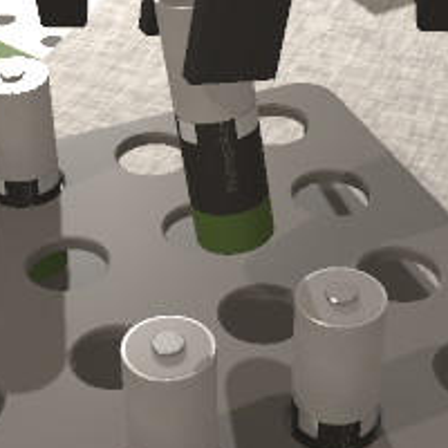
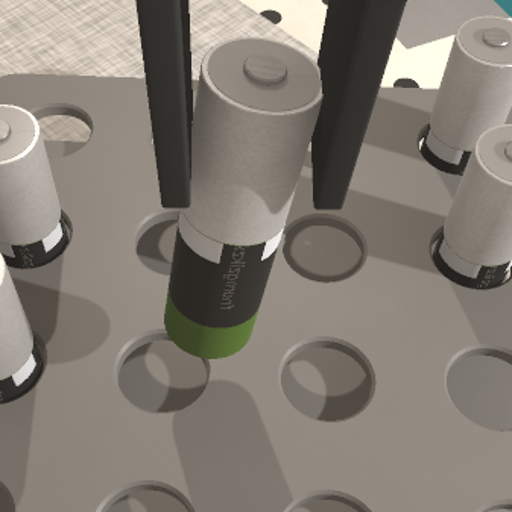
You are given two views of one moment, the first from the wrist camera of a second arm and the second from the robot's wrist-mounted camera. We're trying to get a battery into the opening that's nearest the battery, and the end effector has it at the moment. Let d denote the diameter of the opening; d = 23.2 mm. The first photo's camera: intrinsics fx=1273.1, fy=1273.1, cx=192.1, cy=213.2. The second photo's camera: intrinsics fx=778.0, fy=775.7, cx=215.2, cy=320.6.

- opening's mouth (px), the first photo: (262, 313)
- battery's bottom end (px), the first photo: (235, 233)
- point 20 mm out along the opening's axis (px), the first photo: (263, 255)
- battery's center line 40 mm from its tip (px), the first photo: (214, 100)
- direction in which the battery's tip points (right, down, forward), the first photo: [0.15, 0.84, 0.51]
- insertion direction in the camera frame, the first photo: [0.02, 0.80, 0.60]
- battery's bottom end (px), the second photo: (208, 322)
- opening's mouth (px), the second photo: (161, 369)
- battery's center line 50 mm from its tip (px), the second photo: (243, 164)
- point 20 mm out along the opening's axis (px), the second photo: (156, 328)
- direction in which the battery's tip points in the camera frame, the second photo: [-0.14, 0.59, 0.79]
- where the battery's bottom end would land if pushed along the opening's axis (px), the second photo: (208, 363)
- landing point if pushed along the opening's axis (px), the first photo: (235, 289)
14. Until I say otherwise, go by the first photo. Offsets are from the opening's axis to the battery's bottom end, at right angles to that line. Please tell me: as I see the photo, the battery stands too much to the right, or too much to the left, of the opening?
Too much to the left
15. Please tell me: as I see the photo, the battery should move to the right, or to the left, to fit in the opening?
To the right
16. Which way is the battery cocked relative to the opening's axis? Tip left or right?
right
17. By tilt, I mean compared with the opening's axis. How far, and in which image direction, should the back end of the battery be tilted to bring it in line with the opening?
8° to the right
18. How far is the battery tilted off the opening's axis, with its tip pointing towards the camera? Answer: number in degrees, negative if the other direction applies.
5
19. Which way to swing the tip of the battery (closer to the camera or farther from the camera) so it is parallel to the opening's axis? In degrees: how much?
farther, 5°
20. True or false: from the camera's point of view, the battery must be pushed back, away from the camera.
False
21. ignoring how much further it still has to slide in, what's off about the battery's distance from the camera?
it's too far
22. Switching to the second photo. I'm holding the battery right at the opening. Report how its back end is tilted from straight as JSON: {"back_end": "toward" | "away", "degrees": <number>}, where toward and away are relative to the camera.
{"back_end": "away", "degrees": 4}
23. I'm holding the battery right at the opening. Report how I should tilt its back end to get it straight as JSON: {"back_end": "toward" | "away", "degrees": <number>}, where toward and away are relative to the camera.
{"back_end": "toward", "degrees": 4}
